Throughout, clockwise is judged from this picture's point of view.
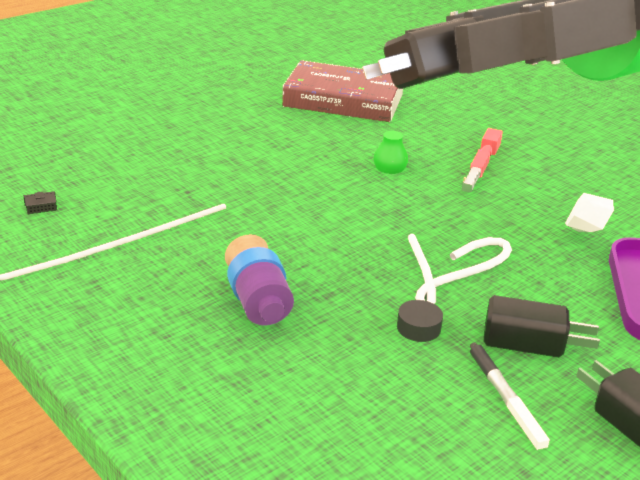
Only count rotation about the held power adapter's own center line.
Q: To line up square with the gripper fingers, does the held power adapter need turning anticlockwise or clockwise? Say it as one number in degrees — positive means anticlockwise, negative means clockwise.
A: -11
